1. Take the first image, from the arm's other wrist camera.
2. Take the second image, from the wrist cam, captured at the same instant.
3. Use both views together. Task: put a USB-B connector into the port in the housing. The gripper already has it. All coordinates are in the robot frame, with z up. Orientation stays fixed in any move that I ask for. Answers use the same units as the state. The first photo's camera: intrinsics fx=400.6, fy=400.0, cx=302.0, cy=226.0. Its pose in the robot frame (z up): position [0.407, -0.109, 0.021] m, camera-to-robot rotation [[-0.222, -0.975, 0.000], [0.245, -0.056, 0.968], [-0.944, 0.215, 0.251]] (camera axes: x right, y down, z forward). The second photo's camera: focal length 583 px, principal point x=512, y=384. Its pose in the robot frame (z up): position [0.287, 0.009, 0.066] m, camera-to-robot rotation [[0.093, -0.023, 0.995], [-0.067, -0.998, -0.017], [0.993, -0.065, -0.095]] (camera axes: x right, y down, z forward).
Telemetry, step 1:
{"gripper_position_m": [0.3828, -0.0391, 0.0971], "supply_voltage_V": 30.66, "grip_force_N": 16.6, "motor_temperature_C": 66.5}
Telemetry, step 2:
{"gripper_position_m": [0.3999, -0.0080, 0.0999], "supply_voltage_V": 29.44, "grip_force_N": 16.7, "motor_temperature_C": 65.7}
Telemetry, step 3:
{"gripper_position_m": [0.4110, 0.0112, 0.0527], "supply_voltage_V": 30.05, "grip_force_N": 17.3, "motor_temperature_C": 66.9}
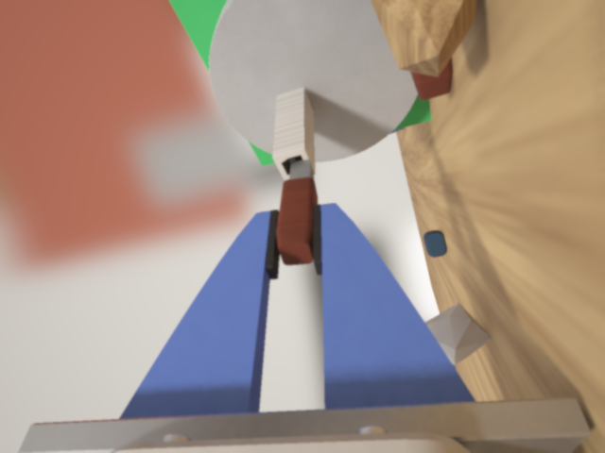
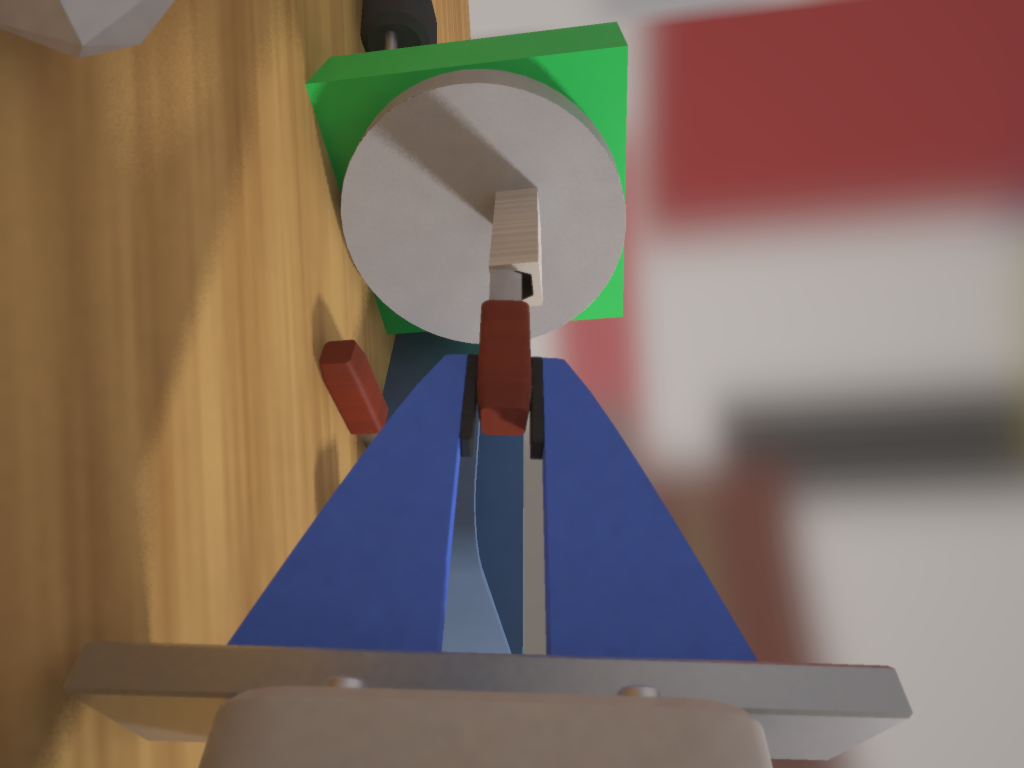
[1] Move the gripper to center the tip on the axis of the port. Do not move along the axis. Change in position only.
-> [0.0012, -0.0013, 0.0024]

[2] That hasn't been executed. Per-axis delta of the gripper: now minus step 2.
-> [0.0111, 0.0192, -0.0472]

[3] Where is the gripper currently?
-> [0.4110, 0.0112, 0.0527]
